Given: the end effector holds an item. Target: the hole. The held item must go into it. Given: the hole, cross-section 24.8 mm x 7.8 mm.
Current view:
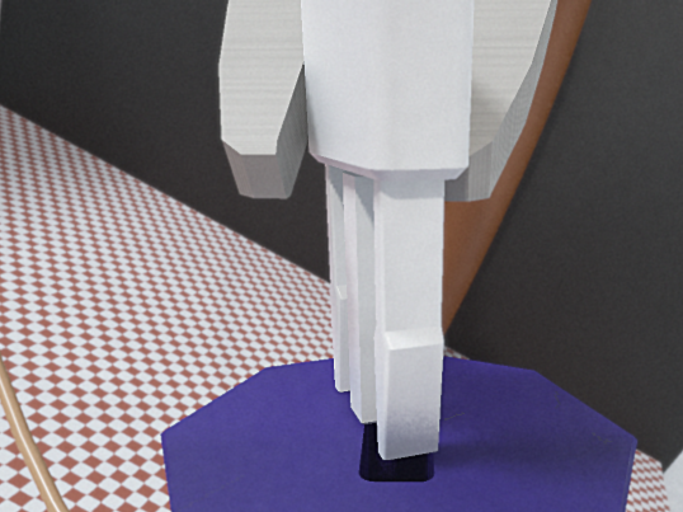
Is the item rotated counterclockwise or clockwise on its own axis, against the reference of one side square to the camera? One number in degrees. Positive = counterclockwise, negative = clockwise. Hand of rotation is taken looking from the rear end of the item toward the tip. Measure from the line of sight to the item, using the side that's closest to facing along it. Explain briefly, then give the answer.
Across its tip, its midline runs from (356, 418) to (405, 410)
Square to the camera, that would run from (355, 415) to (407, 414)
So it's rolled about 18° counterclockwise
Answer: +18
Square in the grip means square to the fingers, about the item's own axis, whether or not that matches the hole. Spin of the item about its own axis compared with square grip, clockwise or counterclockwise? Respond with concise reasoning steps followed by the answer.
Across its tip, its midline runs from (356, 418) to (405, 410)
Square in the fingers, that would run from (355, 413) to (407, 416)
So it's rolled about 26° counterclockwise
Answer: Counterclockwise
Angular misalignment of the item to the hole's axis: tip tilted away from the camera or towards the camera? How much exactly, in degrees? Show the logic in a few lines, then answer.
Tip at (381, 414)
30 mm back along its center line: (377, 147)
If it were straight, that would be at (381, 147)
The difference has a component of 0.4 px away from the camera
At about 0.74 px/mm, that's 0.4 / 0.74 = 0.5 mm
Its rear end leans asin(0.5 / 30) = 1° that way, so its tip points towards the camera
Answer: Towards, 1 degree
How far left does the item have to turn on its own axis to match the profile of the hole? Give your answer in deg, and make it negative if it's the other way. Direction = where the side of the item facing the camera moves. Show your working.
Across its tip, its midline runs from (356, 418) to (405, 410)
Matched to the hole, that would run from (355, 414) to (407, 414)
So it's rolled about 20° right
Answer: +20
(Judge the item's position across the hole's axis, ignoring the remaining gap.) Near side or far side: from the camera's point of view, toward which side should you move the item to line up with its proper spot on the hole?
Near side
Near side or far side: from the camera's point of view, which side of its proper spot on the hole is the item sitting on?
Far side
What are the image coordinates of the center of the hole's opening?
(397, 423)
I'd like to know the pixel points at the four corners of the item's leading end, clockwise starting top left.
(334, 385), (379, 379), (439, 450), (384, 460)
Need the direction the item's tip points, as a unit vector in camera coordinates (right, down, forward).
[0.00, 0.92, 0.39]
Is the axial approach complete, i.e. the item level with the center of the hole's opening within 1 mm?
Yes
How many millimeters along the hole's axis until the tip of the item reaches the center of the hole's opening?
0.4 mm
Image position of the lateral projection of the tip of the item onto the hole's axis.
(397, 421)
